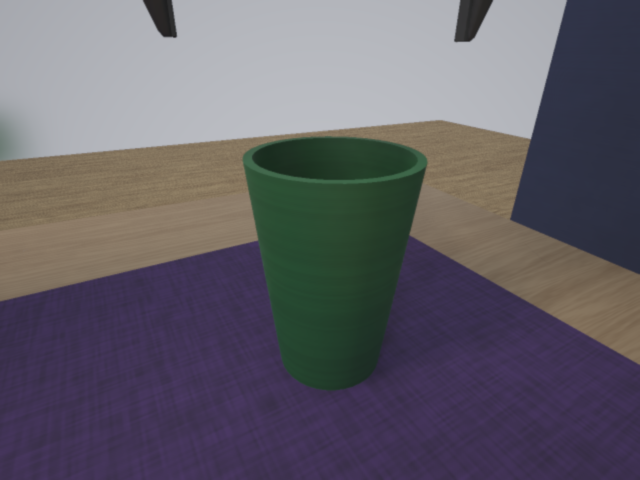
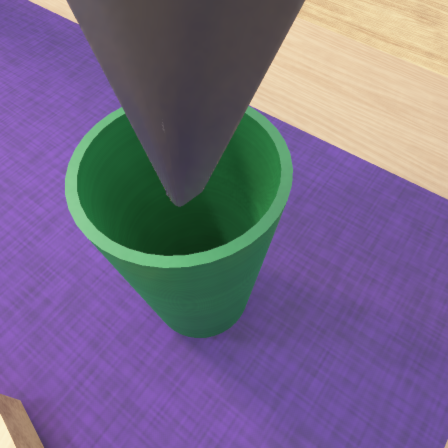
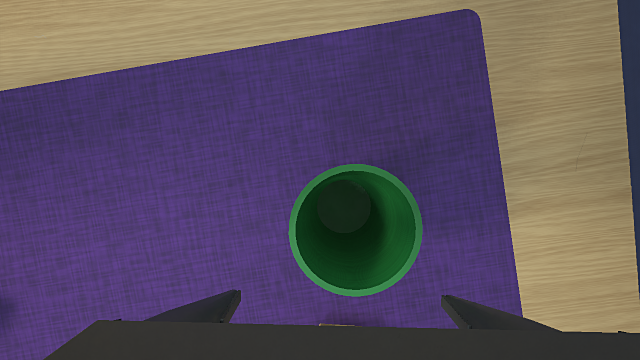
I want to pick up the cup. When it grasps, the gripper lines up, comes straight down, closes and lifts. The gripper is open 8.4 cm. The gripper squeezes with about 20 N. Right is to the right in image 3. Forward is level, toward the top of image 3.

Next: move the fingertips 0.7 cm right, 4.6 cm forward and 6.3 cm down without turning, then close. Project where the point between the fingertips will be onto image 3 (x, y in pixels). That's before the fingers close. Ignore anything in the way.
[347, 179]

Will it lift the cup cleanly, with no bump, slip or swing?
No
